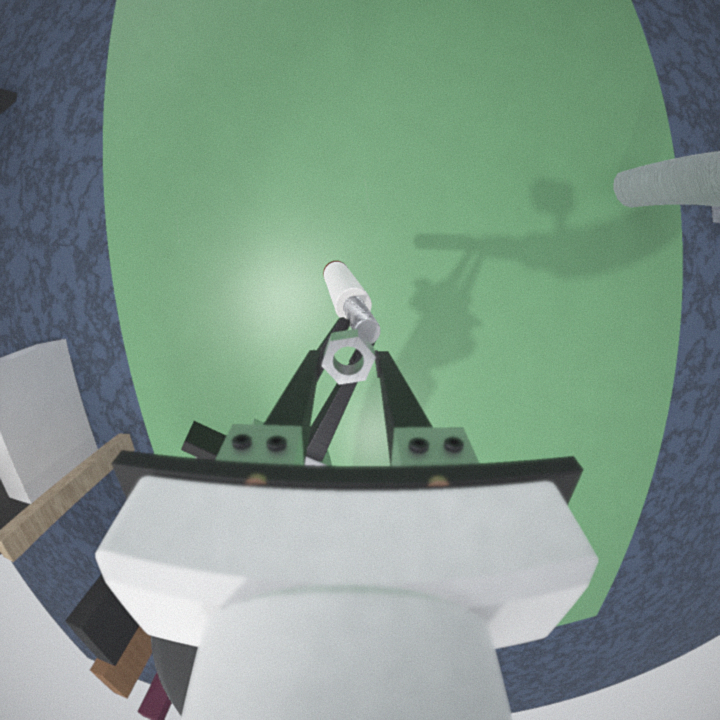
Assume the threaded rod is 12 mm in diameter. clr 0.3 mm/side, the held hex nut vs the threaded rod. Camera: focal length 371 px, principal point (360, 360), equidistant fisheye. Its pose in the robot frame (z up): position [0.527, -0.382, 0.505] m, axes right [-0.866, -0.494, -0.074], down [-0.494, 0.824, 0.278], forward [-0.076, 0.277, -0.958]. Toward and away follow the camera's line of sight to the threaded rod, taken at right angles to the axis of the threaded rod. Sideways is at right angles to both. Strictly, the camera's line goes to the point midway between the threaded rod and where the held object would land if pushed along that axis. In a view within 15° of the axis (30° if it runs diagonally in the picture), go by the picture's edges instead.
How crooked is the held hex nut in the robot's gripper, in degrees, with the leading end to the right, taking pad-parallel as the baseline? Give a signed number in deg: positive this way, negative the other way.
0

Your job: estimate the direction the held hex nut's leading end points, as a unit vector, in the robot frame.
[0.15, -0.06, -0.99]

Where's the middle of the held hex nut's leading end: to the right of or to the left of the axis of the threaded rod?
Left

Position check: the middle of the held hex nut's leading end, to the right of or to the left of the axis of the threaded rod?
Left

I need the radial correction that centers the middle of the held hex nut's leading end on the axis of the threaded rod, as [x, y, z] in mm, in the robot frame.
[-3.3, -10.9, -0.9]

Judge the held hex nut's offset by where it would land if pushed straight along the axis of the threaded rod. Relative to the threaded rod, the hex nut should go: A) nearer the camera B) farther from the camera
A

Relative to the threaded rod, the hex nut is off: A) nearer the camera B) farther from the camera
B

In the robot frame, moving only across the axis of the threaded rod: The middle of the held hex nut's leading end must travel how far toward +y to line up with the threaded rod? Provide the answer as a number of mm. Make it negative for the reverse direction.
-11

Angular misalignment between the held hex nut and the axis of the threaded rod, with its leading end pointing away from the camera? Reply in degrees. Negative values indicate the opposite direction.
+3

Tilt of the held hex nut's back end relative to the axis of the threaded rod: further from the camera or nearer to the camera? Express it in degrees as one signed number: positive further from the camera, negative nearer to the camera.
-3

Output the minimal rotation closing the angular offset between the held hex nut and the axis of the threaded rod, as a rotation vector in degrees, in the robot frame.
[4, -7, 1]

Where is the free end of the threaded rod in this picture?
(367, 332)

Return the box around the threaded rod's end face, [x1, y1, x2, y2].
[354, 319, 380, 344]

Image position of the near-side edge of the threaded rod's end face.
(362, 320)

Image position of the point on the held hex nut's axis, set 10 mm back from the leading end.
(348, 361)

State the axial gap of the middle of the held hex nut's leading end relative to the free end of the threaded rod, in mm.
2 mm

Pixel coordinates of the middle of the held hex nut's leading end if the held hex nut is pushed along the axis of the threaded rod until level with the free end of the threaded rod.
(348, 350)

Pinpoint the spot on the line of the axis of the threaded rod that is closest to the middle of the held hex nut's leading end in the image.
(368, 333)

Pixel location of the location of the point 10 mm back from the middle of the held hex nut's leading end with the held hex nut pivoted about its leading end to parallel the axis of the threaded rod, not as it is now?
(351, 361)

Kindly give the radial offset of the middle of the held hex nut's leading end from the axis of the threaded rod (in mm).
11 mm
